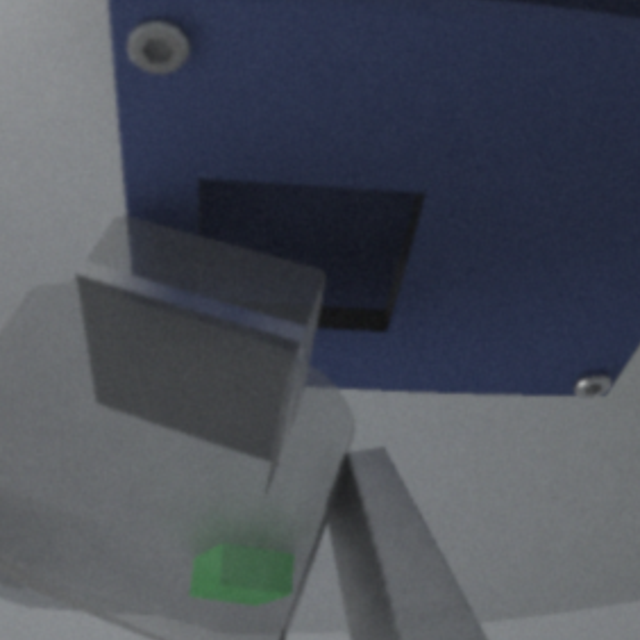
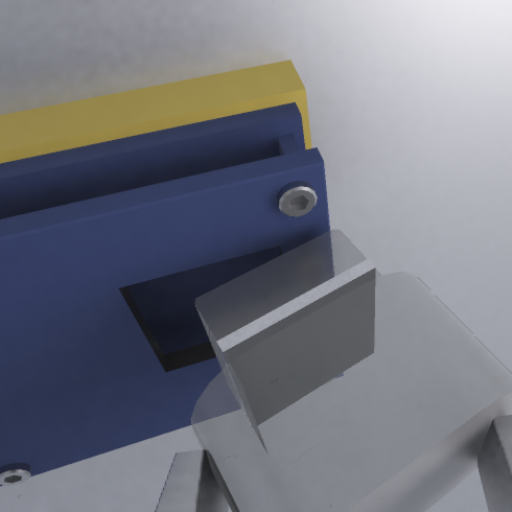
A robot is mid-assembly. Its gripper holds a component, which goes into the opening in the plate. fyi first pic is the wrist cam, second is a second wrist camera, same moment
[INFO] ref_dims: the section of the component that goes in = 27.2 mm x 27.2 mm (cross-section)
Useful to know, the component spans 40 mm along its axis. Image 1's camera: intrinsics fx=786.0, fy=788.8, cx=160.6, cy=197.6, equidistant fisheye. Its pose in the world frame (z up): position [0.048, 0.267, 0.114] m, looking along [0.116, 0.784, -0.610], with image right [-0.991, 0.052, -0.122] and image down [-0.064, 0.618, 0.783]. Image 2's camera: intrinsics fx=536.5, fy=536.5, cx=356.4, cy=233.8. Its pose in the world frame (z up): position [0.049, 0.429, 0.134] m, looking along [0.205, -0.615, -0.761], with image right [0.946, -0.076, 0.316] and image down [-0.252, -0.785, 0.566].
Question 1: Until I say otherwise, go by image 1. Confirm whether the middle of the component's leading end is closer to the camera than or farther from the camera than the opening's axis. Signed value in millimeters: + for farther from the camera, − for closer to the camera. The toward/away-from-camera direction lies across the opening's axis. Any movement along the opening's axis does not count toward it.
4.1
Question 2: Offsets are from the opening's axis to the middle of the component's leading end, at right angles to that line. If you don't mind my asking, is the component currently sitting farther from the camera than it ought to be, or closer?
farther
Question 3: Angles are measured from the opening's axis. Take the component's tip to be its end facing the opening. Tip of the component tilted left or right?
Right
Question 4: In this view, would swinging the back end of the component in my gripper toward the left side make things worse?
Yes
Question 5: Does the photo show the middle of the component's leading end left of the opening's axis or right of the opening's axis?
Left
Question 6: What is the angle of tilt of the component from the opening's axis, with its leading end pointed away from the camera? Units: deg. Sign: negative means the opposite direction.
2
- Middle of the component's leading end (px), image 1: [217, 310]
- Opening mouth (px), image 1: [303, 263]
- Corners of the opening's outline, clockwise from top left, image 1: [198, 177], [426, 192], [387, 332], [198, 320]
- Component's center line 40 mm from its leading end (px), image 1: [85, 572]
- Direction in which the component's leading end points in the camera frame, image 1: [0.39, -0.62, 0.68]
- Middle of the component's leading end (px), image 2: [277, 306]
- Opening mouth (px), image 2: [219, 313]
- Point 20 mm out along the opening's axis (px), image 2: [237, 404]
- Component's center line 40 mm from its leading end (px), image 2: [412, 494]
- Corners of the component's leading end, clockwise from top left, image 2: [196, 298], [332, 229], [338, 312], [227, 376]
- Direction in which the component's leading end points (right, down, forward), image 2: [-0.57, -0.60, 0.56]
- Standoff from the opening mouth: 5.6 mm
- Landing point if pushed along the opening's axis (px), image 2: [271, 284]
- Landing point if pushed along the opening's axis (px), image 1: [220, 279]
